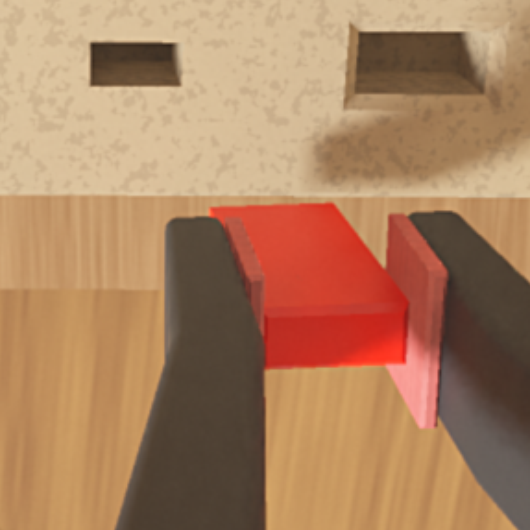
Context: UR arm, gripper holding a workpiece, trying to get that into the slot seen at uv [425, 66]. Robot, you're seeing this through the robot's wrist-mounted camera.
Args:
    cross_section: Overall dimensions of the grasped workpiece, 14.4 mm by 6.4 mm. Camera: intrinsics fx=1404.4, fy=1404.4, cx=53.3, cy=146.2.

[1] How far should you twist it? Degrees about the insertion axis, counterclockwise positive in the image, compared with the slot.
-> -2
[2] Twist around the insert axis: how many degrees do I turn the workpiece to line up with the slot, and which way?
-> 2°, clockwise
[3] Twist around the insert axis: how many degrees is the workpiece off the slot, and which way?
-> 2°, counterclockwise
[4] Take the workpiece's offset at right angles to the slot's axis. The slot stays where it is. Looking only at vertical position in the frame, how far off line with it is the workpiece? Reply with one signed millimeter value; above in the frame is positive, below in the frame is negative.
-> -17.1 mm
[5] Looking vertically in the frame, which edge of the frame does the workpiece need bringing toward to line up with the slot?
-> The top edge
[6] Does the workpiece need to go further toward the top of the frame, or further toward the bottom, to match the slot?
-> Further toward the top
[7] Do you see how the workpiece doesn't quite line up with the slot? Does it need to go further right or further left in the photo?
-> It needs to go further right.
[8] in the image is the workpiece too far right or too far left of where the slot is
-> too far left
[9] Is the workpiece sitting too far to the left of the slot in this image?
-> Yes
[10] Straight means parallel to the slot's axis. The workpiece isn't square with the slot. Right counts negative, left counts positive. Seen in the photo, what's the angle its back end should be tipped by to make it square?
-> 2°
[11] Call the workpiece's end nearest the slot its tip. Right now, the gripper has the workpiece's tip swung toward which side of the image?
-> Left
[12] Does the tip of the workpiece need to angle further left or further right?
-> Further right
